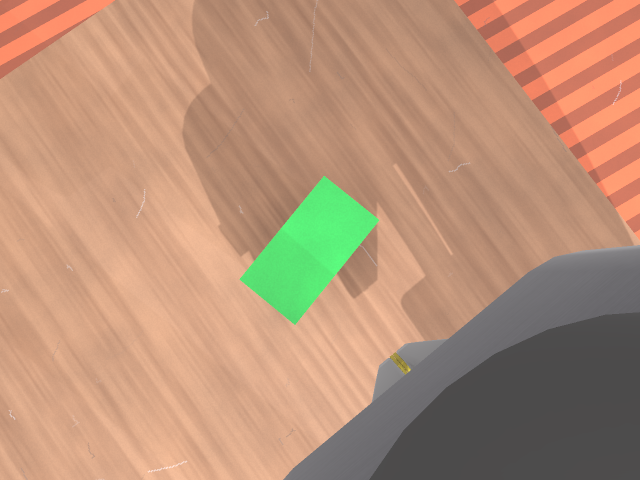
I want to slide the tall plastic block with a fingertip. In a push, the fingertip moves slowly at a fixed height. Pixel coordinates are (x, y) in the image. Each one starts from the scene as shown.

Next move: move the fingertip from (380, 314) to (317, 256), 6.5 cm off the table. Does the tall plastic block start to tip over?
Yes.

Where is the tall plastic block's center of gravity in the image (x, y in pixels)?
(311, 253)

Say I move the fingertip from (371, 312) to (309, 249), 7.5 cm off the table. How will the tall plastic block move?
It starts to tip over.
